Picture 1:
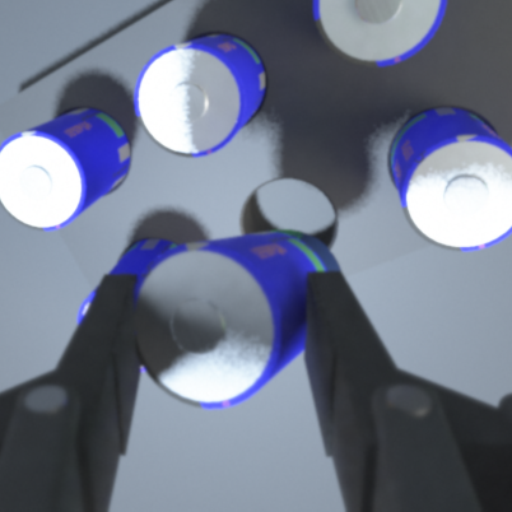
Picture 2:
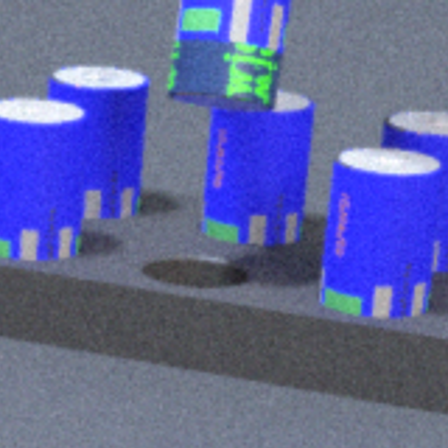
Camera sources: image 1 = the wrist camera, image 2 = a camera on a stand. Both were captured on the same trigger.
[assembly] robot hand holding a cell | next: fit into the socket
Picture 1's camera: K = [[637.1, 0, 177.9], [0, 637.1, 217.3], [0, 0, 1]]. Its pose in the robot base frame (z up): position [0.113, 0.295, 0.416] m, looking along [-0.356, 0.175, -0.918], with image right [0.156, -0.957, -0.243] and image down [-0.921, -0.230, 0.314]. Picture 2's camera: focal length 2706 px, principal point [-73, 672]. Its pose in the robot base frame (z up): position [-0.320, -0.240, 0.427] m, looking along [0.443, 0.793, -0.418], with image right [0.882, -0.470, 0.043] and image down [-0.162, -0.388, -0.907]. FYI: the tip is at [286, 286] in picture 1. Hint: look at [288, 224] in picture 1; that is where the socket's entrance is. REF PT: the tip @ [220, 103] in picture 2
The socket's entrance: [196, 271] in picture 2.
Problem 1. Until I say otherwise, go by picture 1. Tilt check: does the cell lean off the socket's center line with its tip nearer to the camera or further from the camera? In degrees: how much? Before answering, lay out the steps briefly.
Tip at [286, 286]
50 mm back along its center line: [200, 325]
If it were straight, that would be at [258, 419]
The difference has a component of 64.3 px nearer to the camera
At about 5.51 px/mm, that's 64.3 / 5.51 = 11.7 mm
Its back end leans asin(11.7 / 50) = 14° that way, so its tip points further from the camera
=> Further, 14°
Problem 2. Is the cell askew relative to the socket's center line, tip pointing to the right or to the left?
Right
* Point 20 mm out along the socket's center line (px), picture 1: [281, 249]
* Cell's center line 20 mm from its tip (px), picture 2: [232, 18]
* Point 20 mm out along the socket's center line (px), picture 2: [203, 191]
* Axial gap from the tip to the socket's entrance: 42.3 mm
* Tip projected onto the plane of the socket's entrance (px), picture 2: [205, 274]
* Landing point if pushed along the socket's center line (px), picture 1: [299, 225]
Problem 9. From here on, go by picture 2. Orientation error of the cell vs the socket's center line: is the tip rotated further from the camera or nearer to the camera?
Nearer
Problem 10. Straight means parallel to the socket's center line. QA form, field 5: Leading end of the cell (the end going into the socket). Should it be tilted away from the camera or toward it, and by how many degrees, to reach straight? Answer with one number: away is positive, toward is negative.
19°
